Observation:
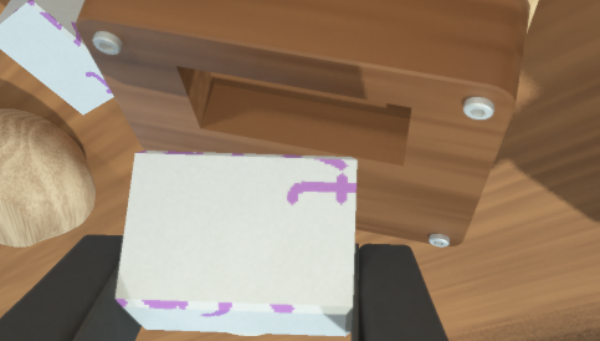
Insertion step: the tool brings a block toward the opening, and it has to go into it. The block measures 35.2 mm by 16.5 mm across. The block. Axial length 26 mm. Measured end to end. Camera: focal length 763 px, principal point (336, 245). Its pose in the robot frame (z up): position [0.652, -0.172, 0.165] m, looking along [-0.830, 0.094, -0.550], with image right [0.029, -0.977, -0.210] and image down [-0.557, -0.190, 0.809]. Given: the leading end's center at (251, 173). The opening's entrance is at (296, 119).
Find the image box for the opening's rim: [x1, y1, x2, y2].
[176, 65, 411, 166]

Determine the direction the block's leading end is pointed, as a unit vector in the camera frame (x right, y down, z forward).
[0.04, -0.94, 0.33]

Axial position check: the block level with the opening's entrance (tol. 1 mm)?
No

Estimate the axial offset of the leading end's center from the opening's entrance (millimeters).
13.9

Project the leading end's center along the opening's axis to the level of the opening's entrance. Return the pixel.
(271, 102)

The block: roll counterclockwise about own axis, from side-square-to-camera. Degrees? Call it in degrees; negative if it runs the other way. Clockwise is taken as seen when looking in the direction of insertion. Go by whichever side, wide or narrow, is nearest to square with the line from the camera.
8.0

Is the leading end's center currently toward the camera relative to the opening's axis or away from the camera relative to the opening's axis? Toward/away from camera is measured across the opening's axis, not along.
Toward

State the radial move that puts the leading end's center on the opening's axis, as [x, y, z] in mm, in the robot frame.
[-4.2, -4.2, -1.0]

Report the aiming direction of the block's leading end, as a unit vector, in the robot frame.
[0.25, 0.18, -0.95]

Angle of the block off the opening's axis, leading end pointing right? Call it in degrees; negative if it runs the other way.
-10.0

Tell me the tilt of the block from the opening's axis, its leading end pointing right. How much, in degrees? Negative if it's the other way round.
-10.0

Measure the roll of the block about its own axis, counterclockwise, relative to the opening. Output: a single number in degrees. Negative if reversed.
-1.1

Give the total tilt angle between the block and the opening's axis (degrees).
10.2
